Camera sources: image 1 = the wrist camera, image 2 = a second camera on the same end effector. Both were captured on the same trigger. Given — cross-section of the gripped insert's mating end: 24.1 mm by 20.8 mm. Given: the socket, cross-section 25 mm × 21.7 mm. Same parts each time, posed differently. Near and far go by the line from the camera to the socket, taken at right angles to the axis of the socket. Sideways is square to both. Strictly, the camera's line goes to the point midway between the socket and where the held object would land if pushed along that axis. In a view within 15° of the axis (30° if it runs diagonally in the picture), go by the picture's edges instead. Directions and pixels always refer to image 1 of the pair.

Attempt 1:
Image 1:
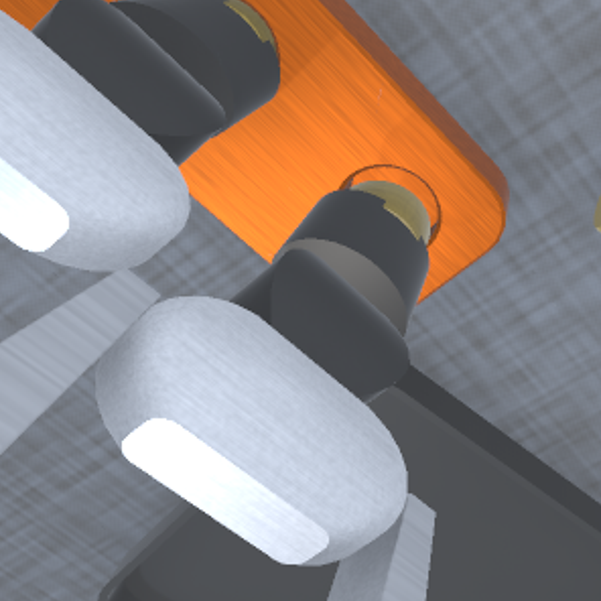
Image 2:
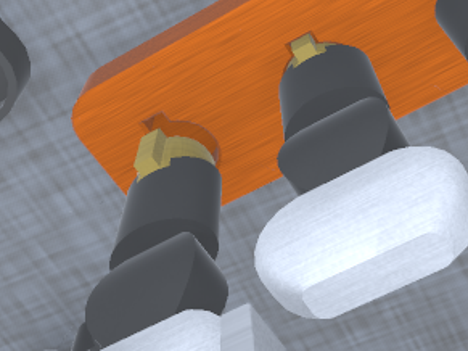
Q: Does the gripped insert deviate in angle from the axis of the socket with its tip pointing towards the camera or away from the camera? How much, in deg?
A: 0°

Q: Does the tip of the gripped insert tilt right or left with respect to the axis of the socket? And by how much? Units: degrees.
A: 0°

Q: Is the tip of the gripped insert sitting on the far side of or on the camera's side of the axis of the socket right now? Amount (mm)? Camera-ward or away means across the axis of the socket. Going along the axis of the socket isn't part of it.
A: 0.0 mm

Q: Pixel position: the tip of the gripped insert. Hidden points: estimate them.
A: [383, 222]

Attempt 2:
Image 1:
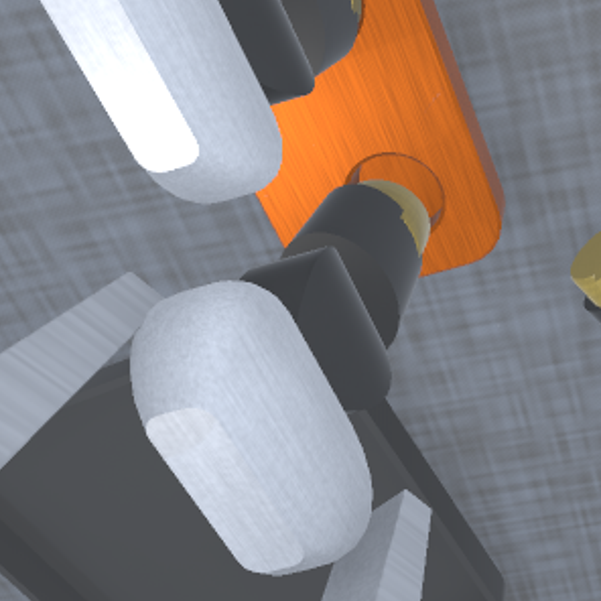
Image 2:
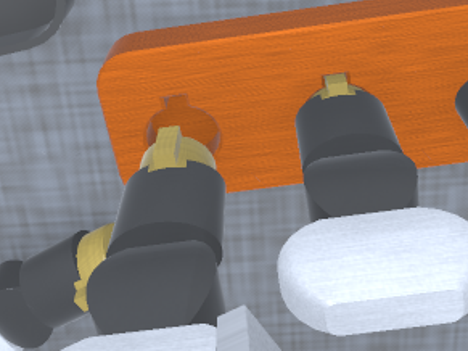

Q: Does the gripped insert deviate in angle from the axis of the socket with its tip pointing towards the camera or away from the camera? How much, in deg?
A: 0°

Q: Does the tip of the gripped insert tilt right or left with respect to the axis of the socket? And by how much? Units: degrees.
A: 0°

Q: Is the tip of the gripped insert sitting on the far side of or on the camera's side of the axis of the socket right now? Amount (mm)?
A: camera's side, 0.1 mm

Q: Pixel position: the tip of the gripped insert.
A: [382, 222]

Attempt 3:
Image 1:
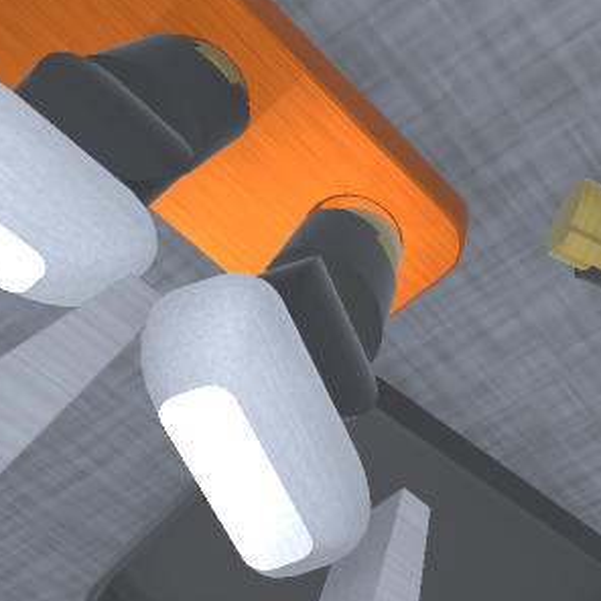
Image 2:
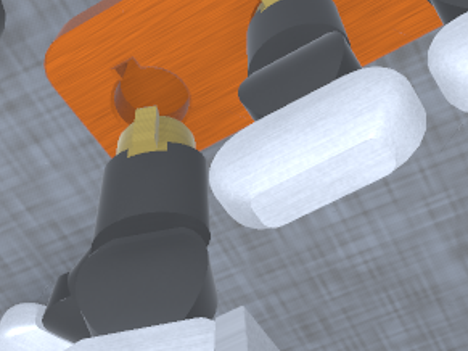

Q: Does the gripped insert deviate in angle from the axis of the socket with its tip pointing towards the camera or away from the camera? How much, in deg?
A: away, 9°

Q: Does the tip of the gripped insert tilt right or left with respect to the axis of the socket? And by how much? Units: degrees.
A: left, 2°

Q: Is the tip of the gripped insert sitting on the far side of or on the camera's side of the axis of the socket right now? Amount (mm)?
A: camera's side, 5.6 mm

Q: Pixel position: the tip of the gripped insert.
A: [354, 250]

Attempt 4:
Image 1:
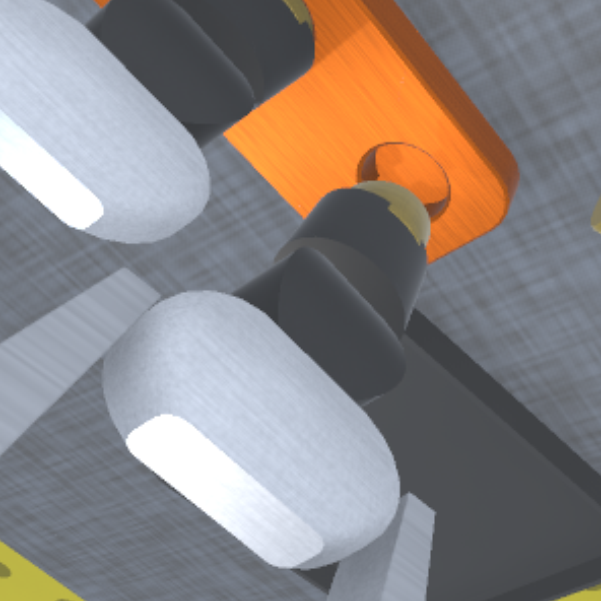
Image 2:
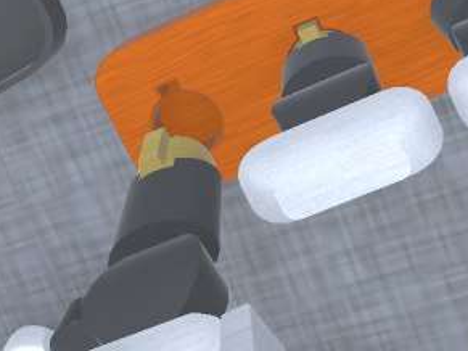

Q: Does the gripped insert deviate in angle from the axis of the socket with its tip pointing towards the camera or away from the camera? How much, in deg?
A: away, 10°

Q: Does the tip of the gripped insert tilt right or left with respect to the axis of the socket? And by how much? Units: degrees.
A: left, 3°

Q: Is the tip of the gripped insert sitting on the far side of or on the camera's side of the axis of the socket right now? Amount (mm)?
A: camera's side, 3.0 mm

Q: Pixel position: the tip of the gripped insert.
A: [383, 222]
